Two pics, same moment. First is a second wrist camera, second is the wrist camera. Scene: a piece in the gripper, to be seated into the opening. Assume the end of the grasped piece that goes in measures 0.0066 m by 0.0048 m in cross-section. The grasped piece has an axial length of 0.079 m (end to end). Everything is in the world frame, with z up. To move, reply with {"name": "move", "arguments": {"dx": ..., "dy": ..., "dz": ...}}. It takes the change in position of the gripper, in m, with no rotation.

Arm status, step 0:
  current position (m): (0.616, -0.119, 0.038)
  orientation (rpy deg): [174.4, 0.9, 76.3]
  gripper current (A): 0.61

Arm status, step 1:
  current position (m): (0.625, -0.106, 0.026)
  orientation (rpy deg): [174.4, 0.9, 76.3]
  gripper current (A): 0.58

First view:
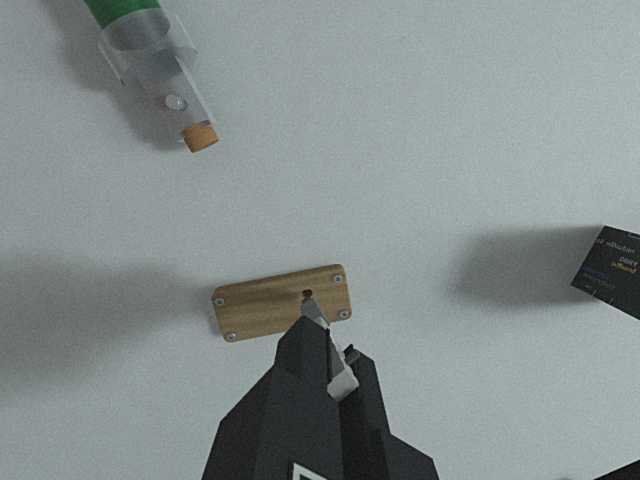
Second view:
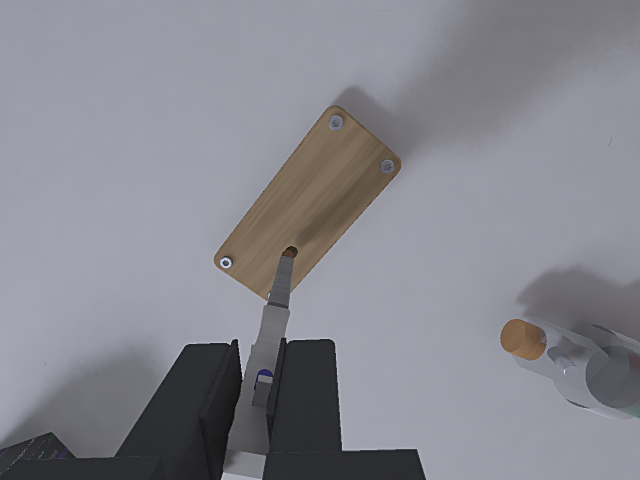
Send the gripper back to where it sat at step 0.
{"name": "move", "arguments": {"dx": -0.009, "dy": -0.013, "dz": 0.012}}

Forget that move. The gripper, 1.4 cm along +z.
{"name": "move", "arguments": {"dx": 0.000, "dy": 0.000, "dz": 0.014}}
